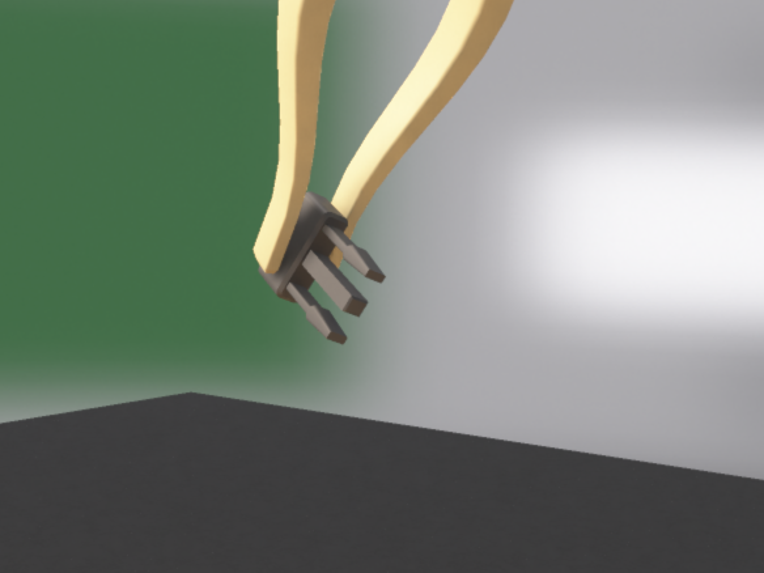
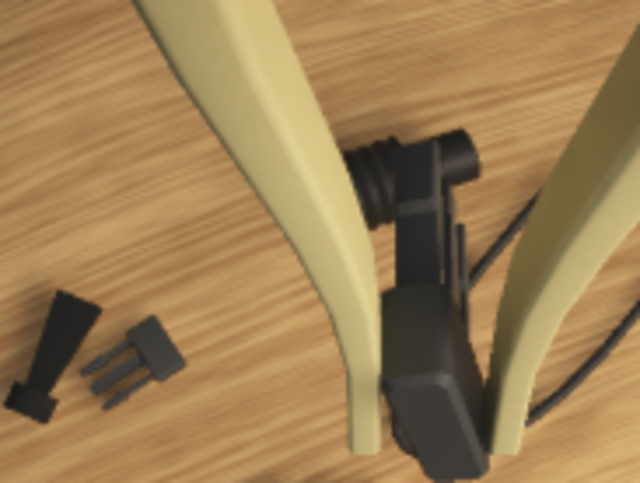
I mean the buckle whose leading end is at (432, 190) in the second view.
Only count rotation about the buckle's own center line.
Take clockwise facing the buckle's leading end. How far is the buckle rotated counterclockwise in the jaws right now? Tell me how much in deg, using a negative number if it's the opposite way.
-15.7
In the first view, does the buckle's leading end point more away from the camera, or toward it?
Toward
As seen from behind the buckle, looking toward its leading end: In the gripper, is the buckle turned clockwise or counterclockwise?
Counterclockwise
